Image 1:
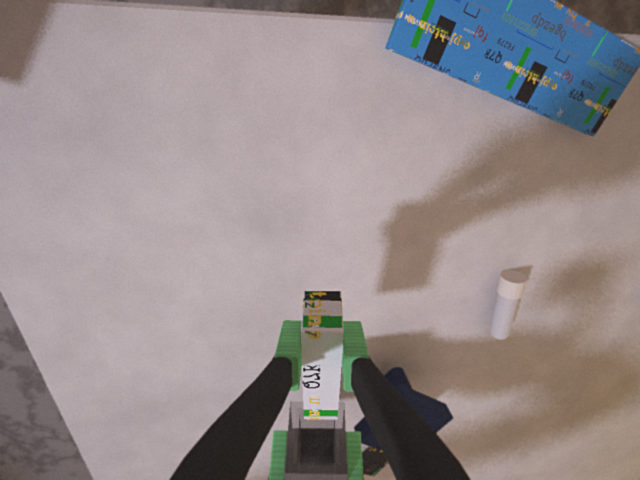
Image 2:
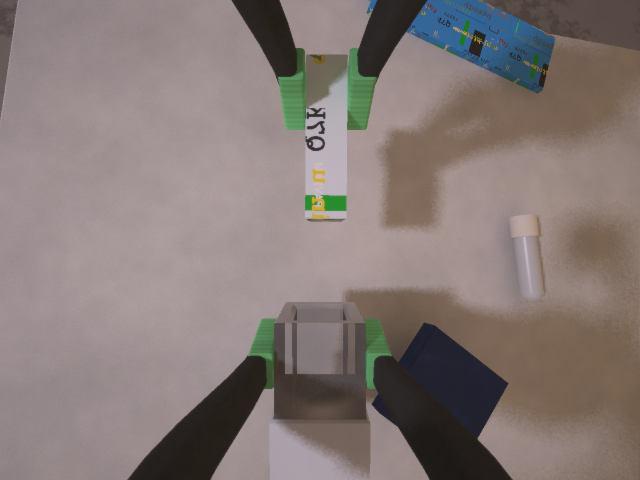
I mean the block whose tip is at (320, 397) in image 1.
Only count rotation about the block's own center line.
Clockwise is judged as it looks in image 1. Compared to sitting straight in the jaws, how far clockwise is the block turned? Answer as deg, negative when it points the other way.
0.0

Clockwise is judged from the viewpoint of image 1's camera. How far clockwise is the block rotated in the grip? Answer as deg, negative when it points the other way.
0.0
